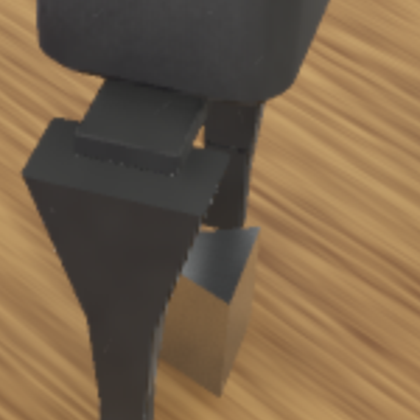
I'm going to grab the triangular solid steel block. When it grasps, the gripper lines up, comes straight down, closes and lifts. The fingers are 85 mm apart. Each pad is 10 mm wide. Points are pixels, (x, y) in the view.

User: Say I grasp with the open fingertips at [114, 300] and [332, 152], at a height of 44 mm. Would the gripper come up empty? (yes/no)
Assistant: yes
